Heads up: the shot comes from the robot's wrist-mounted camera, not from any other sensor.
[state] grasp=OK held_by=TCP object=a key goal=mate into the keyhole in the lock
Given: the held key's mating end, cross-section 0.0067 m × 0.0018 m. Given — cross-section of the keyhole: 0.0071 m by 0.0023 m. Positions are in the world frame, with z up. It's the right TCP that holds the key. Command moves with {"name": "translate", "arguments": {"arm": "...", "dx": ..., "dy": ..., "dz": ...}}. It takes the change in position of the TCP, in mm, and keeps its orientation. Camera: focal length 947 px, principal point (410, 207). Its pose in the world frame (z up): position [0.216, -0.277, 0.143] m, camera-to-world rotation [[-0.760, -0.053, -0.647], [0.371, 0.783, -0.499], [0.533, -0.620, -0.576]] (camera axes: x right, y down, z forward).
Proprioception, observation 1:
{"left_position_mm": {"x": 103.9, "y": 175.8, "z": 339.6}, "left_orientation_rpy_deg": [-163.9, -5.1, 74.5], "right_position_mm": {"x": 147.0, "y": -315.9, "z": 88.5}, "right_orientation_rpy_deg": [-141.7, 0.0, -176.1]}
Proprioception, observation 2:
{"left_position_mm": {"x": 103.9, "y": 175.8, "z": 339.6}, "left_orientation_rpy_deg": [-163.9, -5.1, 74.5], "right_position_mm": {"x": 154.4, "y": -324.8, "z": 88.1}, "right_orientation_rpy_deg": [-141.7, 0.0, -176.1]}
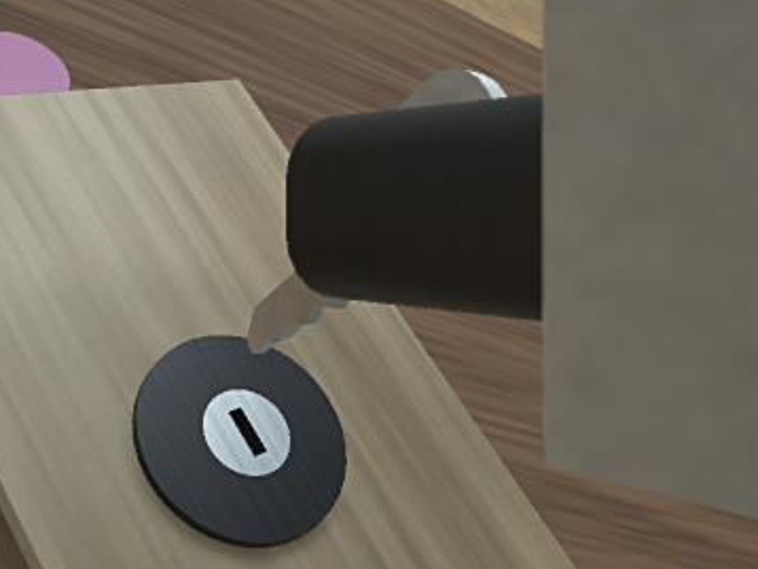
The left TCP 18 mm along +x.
{"name": "translate", "arguments": {"arm": "left", "dx": 18.0, "dy": 0.0, "dz": 0.0}}
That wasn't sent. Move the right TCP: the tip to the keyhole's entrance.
{"name": "translate", "arguments": {"arm": "right", "dx": -9.3, "dy": 0.7, "dz": -21.2}}
